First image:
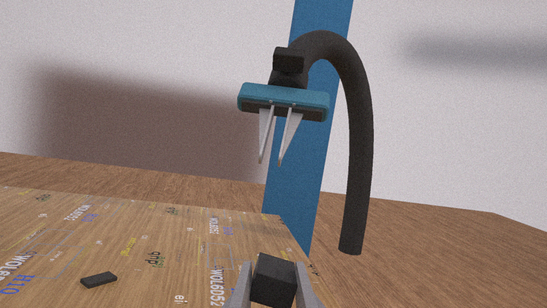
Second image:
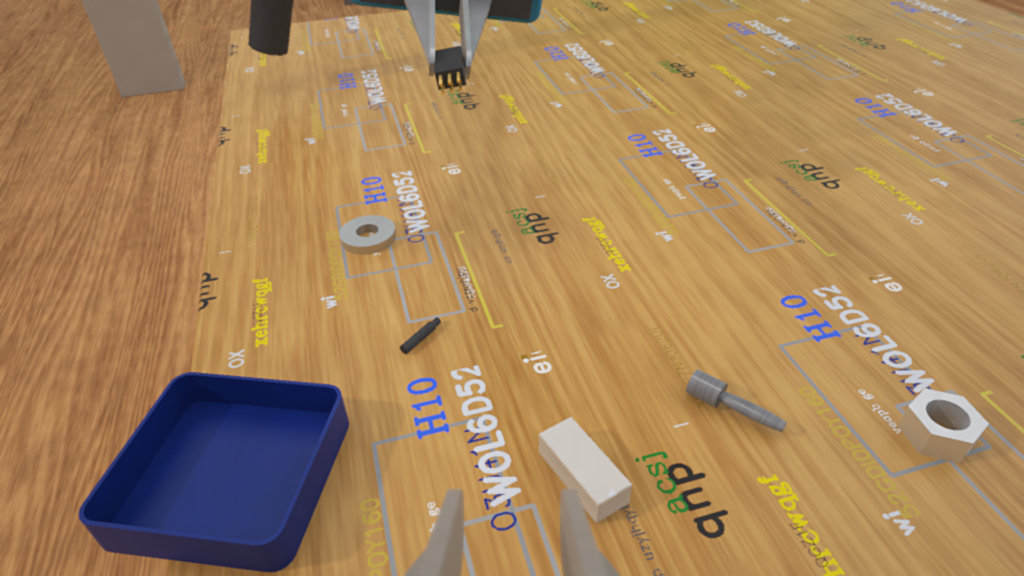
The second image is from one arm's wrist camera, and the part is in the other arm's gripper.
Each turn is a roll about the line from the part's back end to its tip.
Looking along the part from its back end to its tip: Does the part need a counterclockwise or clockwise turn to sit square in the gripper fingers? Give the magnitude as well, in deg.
17 degrees counterclockwise
